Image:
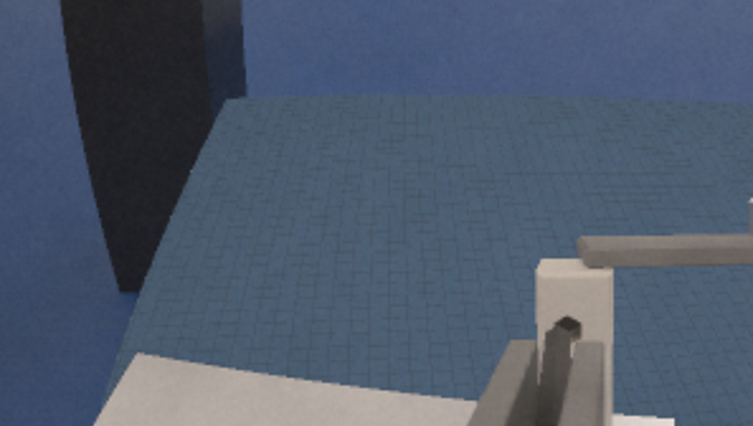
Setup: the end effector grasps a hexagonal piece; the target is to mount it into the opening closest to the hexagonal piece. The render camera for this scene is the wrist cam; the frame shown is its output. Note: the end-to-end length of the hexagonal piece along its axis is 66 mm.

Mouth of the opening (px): (567, 330)
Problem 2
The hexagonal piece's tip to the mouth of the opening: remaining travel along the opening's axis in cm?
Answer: Can't tell exactly at this size: roughly 0 to 1 cm. A closer look would settle it.
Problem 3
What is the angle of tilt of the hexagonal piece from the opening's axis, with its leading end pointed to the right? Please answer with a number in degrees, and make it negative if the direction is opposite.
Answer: -2.2
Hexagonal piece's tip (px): (557, 339)
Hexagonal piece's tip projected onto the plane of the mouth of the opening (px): (559, 332)
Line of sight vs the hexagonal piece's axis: 15.6°
